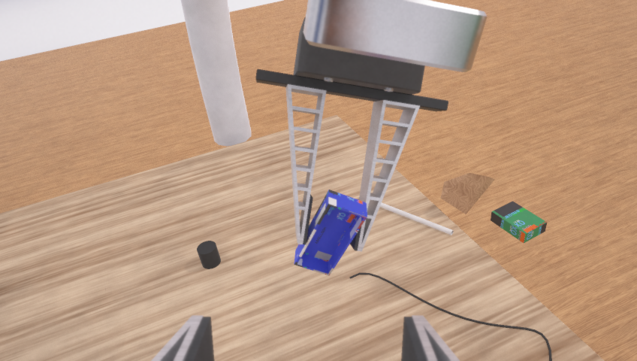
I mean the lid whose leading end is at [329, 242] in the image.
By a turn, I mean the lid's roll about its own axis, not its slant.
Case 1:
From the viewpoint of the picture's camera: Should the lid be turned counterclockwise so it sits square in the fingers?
Yes

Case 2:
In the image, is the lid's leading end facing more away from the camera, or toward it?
Toward
